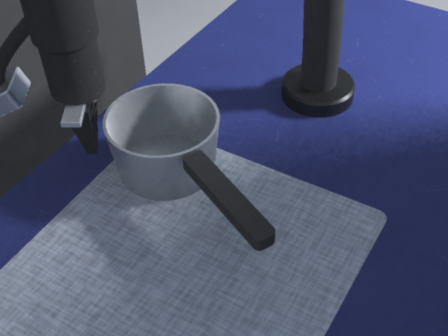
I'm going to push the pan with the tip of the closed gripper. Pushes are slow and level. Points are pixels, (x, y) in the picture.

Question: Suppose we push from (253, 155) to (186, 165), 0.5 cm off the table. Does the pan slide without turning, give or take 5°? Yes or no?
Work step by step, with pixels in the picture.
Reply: In the picture, it goes mostly left.
The center of mass is at (168, 152). Projected to the push's height, it's at (170, 167).
The push's line passes through the center of mass.
Pushing left, through the center of mass, slides it with almost no turn.
Answer: Yes
